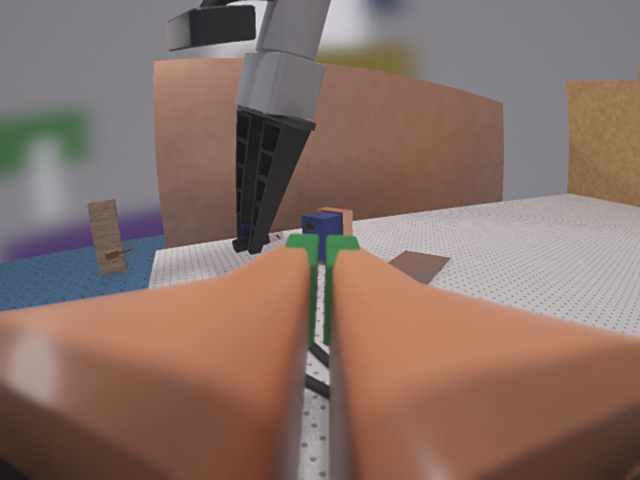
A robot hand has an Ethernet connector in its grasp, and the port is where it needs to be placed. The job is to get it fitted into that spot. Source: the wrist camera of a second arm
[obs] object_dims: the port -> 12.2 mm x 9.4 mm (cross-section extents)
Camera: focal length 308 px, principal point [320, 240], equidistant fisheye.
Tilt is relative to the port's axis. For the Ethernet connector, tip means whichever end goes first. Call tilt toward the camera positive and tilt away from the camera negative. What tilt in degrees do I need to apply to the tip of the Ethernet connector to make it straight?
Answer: -10°
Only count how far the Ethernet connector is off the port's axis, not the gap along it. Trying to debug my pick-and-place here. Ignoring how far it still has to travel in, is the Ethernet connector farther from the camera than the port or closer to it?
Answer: Farther
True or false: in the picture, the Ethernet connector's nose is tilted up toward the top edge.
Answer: True
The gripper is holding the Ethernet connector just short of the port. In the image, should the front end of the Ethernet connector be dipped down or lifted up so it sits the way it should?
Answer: down
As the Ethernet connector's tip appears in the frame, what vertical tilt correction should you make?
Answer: Tip tilted down
